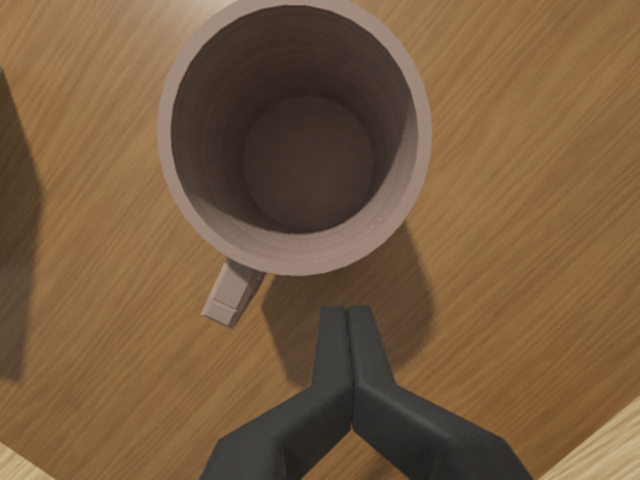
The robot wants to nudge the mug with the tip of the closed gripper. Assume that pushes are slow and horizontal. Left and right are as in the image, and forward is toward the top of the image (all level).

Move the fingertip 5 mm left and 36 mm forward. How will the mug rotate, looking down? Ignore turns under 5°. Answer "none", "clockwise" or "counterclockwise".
counterclockwise

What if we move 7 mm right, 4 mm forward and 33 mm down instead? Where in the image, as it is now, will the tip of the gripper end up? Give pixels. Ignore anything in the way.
(355, 284)

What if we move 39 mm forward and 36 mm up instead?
(362, 221)

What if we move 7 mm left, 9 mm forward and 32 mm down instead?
(323, 275)

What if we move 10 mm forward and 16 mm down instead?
(342, 284)

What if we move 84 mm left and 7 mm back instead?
(95, 346)

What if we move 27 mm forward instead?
(346, 247)

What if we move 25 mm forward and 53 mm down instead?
(338, 231)
